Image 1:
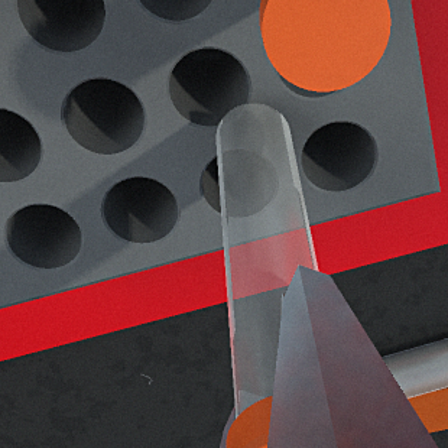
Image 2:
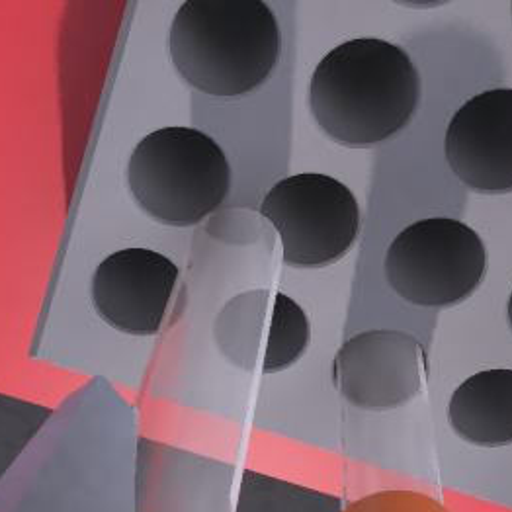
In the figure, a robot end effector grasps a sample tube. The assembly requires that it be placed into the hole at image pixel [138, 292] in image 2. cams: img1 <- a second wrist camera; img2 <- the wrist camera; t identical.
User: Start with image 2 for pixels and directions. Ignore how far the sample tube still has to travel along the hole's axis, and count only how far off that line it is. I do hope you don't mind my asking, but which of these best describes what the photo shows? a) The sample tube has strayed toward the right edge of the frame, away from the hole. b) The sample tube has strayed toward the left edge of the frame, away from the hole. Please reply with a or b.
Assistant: a
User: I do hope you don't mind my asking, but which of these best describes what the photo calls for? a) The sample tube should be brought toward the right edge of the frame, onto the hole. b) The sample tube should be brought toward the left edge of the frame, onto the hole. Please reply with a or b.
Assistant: b
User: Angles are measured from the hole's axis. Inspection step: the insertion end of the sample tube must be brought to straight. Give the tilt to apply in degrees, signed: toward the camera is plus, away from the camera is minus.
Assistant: 2°
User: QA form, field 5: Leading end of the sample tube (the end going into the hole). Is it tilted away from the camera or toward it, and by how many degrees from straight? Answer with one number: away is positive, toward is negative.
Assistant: 2°
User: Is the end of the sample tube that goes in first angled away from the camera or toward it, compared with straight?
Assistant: away
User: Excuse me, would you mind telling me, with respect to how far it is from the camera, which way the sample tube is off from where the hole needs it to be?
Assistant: Too near the camera
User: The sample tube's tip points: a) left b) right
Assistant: b
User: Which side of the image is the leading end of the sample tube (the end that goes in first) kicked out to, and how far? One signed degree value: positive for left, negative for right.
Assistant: -4°
